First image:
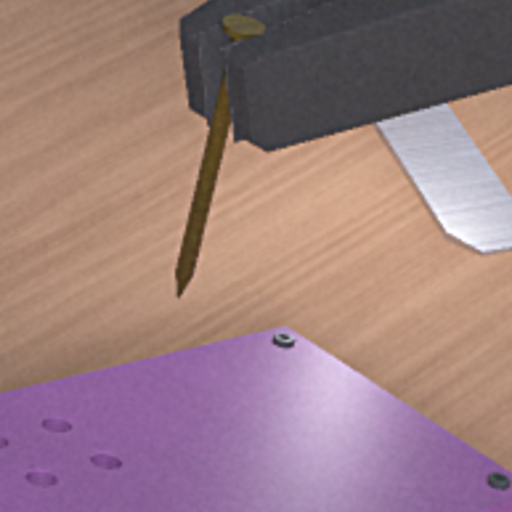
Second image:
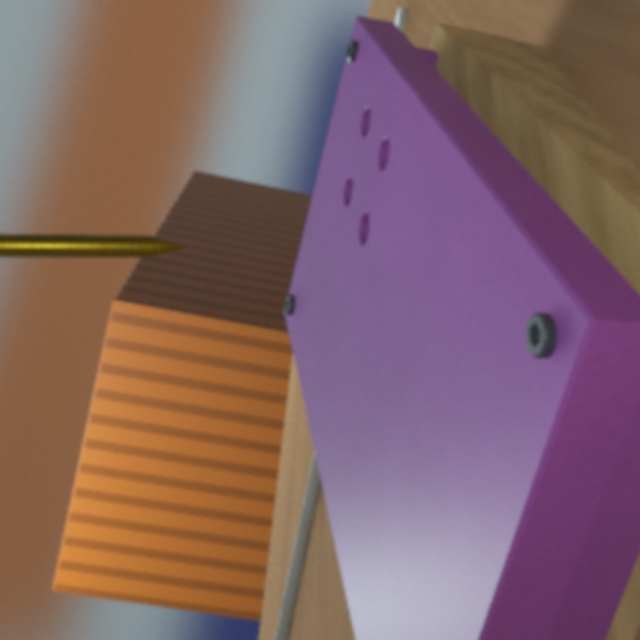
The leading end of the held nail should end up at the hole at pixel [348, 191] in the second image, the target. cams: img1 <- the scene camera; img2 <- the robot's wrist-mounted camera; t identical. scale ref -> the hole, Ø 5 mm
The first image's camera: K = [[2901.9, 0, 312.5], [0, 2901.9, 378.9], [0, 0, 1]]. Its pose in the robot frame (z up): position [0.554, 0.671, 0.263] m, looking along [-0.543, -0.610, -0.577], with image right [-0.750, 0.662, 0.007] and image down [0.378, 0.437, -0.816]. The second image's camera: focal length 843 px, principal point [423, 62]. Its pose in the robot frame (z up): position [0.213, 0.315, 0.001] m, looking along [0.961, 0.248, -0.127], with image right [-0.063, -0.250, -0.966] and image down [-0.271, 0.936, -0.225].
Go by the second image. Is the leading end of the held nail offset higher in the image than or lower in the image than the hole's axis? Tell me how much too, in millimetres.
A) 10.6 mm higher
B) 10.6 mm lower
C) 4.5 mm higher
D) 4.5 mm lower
B

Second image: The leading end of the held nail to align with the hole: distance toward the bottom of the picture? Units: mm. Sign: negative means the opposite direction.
-10.6

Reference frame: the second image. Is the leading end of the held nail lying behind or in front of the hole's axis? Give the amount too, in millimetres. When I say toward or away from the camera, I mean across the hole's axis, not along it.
19.0 mm in front

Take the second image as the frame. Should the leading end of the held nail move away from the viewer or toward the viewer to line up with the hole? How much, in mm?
19.0 mm away

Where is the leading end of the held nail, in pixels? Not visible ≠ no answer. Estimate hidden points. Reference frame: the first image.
[178, 297]

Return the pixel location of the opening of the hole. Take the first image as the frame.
[41, 477]

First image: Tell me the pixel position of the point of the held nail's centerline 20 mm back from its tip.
[205, 186]

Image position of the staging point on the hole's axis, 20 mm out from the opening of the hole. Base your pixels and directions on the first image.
[59, 364]

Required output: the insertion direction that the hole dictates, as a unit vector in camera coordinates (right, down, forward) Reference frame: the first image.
[-0.17, 0.88, 0.44]

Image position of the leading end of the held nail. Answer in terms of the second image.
[184, 246]

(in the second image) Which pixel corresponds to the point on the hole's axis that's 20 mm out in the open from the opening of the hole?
[230, 178]

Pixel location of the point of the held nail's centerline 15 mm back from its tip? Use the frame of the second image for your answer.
[66, 245]

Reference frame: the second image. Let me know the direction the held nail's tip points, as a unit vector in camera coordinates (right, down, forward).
[0.95, 0.08, 0.31]

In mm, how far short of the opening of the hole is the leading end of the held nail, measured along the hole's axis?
27.6 mm

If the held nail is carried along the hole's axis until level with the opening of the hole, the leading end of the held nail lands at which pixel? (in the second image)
[375, 262]

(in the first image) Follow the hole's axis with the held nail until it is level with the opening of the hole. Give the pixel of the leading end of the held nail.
[152, 451]
